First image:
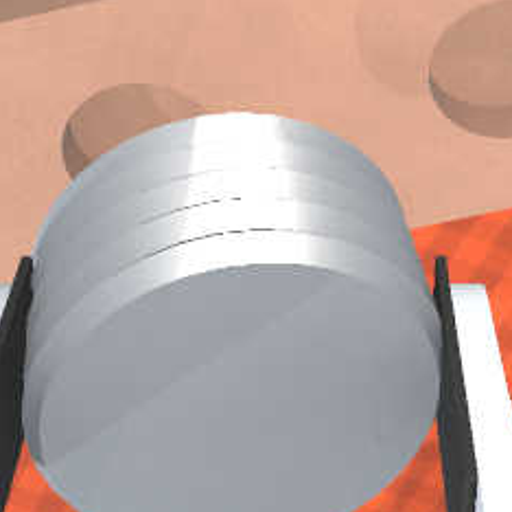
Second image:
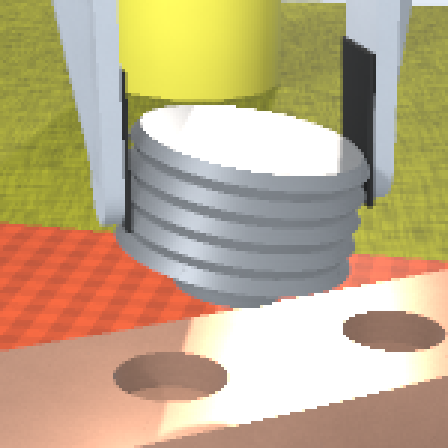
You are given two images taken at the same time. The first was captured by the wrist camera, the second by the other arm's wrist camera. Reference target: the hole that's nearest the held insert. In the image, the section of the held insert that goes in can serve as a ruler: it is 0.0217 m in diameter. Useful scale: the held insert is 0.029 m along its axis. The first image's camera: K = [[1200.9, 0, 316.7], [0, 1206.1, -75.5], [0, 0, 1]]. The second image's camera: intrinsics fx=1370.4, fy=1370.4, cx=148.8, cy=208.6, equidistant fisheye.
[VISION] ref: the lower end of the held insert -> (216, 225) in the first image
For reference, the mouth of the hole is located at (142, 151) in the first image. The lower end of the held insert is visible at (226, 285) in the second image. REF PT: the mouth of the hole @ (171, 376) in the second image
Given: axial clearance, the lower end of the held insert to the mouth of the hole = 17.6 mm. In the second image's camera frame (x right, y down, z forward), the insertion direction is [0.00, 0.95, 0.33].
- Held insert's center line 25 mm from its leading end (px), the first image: (240, 384)
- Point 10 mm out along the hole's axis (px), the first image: (135, 197)
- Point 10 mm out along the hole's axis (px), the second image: (171, 328)
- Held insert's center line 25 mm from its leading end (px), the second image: (248, 159)
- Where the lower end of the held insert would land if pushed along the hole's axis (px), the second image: (224, 369)
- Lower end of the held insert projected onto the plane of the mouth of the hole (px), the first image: (221, 142)

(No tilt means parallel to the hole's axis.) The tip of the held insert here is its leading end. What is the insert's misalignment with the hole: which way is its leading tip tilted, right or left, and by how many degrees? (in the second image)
Left, 8.0 degrees

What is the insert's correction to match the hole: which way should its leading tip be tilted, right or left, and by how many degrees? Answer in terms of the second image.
Right, 8.0 degrees

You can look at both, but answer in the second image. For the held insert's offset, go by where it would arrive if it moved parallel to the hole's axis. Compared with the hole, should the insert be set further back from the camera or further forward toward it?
Further forward

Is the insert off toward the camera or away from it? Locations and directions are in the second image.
away

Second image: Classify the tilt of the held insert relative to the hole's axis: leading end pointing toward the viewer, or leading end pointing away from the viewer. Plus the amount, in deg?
Away, 0.1°
